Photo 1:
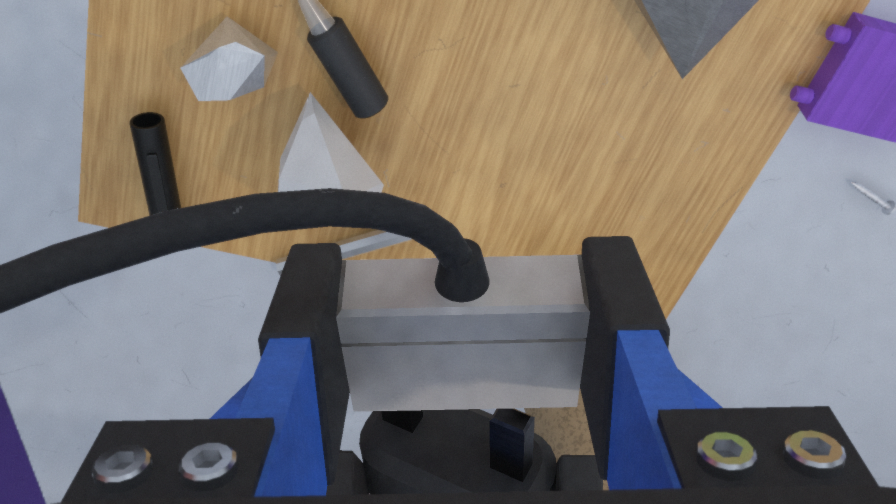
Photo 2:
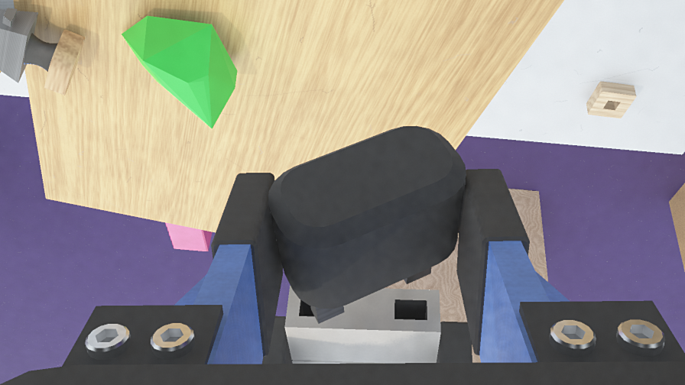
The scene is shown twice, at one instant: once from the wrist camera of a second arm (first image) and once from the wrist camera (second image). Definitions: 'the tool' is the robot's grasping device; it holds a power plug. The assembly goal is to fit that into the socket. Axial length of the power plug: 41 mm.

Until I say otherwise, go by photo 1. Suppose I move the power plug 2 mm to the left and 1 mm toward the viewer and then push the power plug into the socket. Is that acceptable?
No. That move goes the wrong way. Twist the power plug 29° clockwise, as seen from its rear end. Shift the power plug 2 mm to the right and 1 mm toward the viewer. Then push it straight in.

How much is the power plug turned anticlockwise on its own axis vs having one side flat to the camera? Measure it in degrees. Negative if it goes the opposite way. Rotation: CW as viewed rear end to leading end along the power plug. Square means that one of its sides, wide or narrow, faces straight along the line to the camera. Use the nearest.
31

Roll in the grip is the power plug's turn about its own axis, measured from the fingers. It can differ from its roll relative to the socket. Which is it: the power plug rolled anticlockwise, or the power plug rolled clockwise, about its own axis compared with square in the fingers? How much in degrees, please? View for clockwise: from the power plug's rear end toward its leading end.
anticlockwise, 26°
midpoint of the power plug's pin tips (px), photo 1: (452, 392)
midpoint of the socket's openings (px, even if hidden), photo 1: (464, 380)
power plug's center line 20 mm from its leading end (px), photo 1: (456, 456)
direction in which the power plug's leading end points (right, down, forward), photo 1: [-0.04, -0.70, -0.71]
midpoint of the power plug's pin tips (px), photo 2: (371, 292)
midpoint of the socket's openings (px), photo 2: (363, 308)
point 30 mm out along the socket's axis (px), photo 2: (360, 231)
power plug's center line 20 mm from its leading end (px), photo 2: (369, 241)
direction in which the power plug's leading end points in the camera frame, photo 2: [0.05, 0.63, 0.78]
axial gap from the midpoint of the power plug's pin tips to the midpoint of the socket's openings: 5 mm
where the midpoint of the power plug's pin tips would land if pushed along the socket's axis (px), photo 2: (372, 303)
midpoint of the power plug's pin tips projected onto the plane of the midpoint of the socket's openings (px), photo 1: (451, 374)

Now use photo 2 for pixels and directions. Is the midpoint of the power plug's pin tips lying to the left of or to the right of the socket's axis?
right

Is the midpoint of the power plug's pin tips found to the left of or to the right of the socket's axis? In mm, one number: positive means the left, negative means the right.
-2

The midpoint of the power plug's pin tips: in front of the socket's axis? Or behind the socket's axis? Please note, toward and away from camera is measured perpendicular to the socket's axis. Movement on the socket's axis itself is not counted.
behind

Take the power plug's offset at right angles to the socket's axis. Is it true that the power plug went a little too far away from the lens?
Yes
